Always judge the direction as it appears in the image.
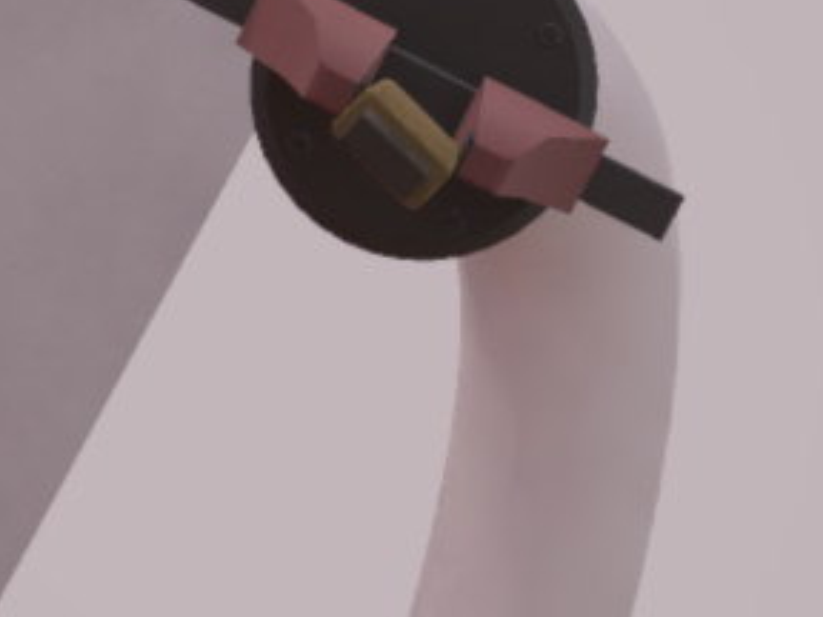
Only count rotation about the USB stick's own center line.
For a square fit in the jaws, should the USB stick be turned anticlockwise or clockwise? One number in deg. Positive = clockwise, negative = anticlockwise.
-17

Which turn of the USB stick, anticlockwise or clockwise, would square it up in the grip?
anticlockwise

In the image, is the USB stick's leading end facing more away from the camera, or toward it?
toward
